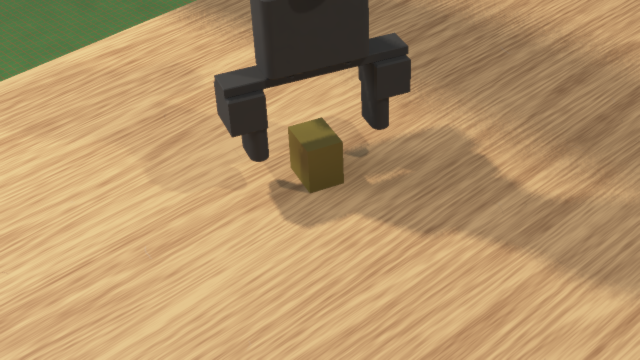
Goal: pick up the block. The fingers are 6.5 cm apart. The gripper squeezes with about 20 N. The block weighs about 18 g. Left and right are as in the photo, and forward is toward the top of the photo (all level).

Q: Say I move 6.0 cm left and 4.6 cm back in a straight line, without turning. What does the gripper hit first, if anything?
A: The block
